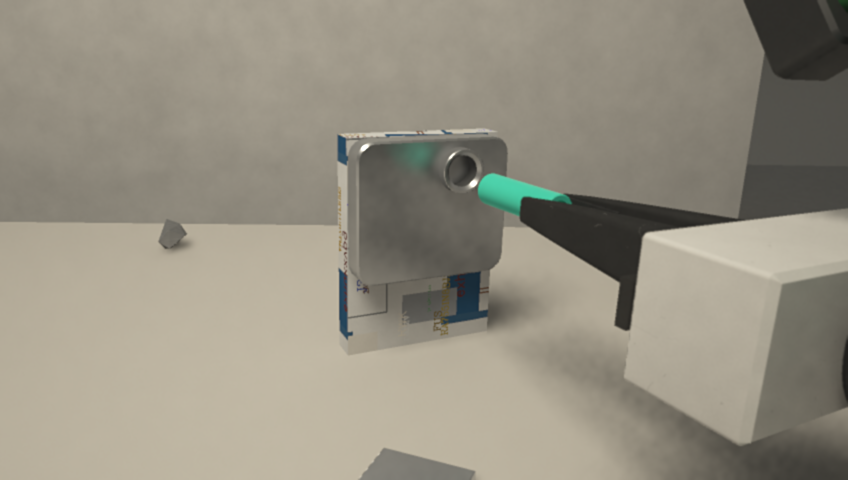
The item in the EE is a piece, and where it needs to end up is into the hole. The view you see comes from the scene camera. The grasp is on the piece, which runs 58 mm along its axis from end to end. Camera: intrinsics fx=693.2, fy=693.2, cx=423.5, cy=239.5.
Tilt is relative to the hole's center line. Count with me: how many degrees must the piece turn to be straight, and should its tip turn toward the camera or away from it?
3.9 degrees, away from the camera.

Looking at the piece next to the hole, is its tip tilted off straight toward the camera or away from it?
Its tip is tilted off toward the camera.

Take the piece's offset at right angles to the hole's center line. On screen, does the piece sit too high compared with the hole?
No

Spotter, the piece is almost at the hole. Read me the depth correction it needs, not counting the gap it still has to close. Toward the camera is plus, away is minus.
+4.3 mm

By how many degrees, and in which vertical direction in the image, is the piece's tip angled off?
1.9° down

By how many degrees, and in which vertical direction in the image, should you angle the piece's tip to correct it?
1.9° up
